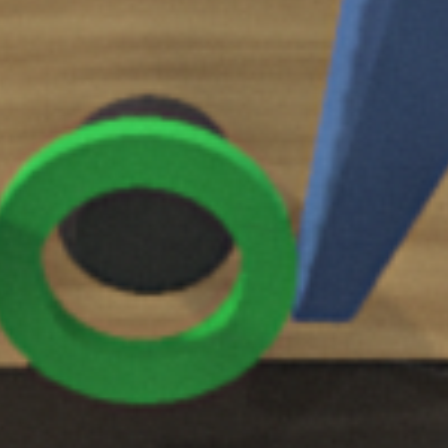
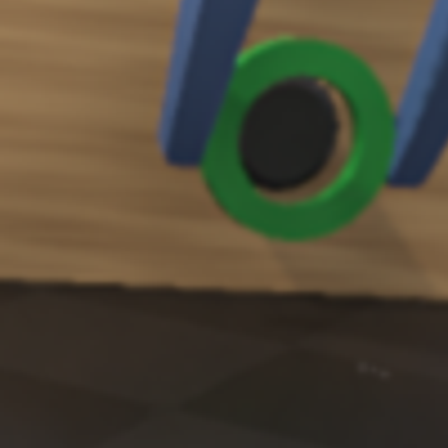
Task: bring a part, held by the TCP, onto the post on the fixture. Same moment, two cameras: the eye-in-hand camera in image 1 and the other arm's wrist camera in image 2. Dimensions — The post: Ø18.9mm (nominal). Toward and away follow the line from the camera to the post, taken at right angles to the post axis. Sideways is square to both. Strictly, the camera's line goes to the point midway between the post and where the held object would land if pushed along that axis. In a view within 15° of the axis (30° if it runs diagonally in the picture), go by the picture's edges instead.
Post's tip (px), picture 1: x=149, y=230
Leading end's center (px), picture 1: x=141, y=256
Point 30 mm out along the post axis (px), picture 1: x=151, y=422
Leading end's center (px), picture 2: x=291, y=138
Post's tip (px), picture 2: x=285, y=133
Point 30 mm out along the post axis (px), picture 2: x=358, y=168
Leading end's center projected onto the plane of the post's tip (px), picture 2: x=280, y=133
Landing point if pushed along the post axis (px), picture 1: x=141, y=230
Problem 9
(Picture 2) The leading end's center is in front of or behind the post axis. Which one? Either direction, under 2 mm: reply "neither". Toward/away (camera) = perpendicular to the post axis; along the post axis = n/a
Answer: neither
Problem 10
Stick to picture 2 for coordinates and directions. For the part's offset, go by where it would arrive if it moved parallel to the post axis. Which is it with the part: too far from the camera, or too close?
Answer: Too close to the camera, 0.7 mm.
